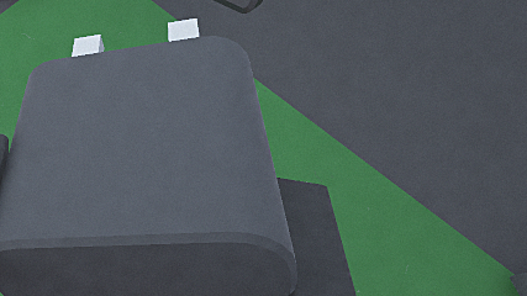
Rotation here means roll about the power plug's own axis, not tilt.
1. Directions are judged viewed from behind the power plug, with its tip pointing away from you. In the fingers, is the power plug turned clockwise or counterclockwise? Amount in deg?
counterclockwise, 19.6 degrees
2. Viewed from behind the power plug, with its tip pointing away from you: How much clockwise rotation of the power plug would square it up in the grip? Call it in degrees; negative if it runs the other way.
19.6
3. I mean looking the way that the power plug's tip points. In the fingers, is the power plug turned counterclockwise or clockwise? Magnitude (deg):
counterclockwise, 19.6 degrees
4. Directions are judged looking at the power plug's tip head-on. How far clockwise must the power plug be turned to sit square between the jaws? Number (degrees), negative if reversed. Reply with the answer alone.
-19.6
